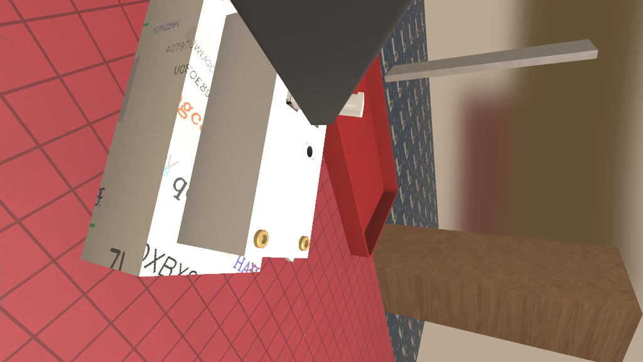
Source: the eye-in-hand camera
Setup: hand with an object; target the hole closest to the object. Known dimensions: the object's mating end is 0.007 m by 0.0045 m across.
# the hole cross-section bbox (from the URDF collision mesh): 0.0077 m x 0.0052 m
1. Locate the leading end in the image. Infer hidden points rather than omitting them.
(293, 98)

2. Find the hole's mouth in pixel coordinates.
(293, 101)

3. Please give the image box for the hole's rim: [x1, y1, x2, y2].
[285, 89, 299, 112]

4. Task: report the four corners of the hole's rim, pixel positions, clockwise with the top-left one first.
(288, 89), (299, 99), (297, 112), (285, 103)

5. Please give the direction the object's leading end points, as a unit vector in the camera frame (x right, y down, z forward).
[-0.98, -0.13, 0.15]

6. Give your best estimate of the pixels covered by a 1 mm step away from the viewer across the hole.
1.6

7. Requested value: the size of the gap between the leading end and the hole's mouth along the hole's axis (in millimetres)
1.3

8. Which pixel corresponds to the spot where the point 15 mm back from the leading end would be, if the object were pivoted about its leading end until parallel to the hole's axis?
(332, 94)

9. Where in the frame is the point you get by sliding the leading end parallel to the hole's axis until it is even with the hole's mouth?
(289, 99)

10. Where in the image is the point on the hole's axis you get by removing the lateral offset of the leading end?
(296, 100)

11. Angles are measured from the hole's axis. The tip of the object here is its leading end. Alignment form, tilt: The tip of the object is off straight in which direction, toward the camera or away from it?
The tip is off straight by 17.5° toward the camera.

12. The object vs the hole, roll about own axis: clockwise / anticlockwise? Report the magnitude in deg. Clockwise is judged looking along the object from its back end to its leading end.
0.3 deg clockwise

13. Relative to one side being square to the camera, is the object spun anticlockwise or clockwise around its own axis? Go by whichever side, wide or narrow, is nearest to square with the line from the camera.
Clockwise

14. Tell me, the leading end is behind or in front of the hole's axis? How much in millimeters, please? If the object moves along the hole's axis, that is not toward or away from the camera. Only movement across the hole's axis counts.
1.8 mm in front
